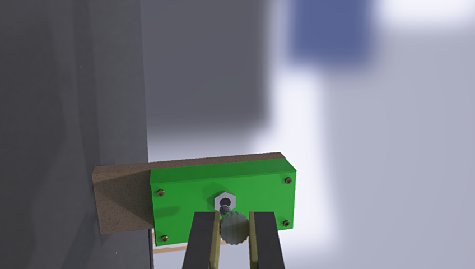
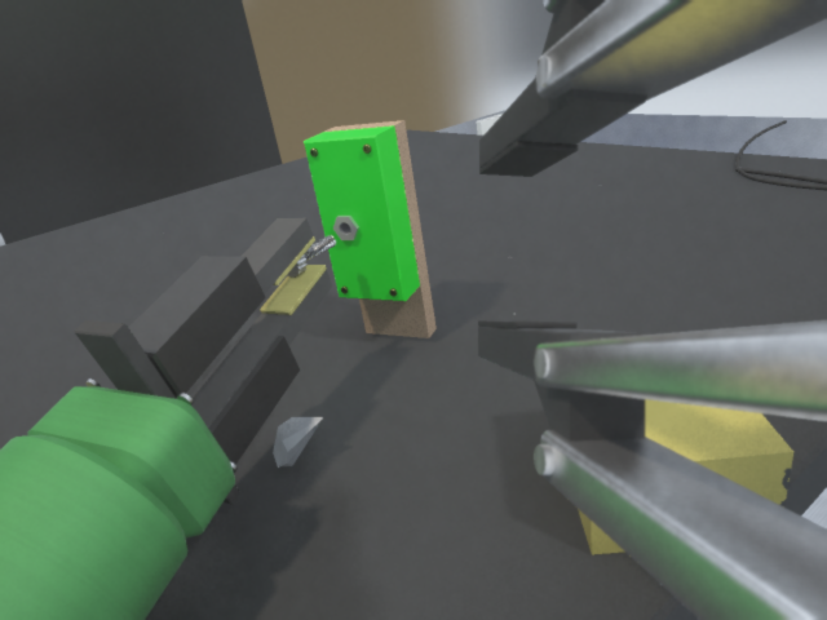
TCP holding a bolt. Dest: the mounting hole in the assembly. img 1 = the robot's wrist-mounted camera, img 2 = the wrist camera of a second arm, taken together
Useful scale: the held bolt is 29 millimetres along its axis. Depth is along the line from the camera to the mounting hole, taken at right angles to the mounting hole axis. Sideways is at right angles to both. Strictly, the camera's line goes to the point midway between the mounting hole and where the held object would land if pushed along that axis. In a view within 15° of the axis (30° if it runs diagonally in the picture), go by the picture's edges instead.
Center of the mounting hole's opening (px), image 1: (225, 202)
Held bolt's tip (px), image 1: (224, 210)
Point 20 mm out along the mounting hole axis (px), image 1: (231, 222)
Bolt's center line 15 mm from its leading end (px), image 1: (229, 219)
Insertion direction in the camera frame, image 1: [-0.21, -0.30, 0.93]
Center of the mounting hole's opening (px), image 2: (345, 228)
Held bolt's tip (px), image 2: (331, 240)
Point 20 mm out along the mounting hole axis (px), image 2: (324, 243)
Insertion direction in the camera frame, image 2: [0.41, -0.46, 0.79]
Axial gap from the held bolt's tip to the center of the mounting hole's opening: 10.8 mm
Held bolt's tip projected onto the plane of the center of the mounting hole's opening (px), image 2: (342, 232)
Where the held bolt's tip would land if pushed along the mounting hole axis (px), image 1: (221, 200)

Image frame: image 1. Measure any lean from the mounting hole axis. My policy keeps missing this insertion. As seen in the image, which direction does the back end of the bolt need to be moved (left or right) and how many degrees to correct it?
Left, 4 degrees

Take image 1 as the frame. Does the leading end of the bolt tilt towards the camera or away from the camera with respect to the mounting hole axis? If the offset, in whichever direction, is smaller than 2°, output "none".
Away

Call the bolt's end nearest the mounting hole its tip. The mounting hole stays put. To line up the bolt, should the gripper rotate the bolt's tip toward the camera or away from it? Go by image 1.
Rotate the tip 13° toward the camera.

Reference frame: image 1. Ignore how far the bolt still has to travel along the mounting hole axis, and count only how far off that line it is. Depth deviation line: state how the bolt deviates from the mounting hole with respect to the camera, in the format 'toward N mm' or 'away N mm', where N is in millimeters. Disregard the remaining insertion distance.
toward 2.5 mm

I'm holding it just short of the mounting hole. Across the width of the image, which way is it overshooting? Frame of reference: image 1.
To the left.

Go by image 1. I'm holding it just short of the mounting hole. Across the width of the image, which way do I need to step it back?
To the right.

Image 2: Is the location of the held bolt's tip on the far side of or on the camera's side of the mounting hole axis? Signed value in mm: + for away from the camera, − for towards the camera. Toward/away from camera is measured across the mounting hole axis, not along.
2.8

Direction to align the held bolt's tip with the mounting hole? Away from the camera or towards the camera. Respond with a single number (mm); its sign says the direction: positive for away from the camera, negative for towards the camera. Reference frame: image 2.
-2.8

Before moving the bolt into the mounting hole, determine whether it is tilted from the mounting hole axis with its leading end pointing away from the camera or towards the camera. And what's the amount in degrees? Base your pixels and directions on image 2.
11° towards
